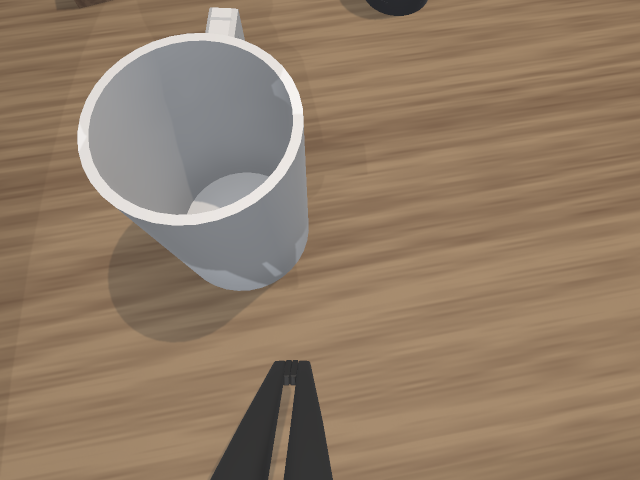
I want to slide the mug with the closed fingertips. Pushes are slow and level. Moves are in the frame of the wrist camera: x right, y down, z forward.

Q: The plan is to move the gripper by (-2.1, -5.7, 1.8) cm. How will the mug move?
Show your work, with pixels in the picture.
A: The push goes from (292, 364) to (249, 232).
In the picture, it goes mostly up.
The center of mass is at (229, 182). Projected to the push's height, it's at (232, 188).
The push's line passes through the center of mass.
Pushing up, through the center of mass, slides it with almost no turn.
Answer: It slides along with almost no turn.
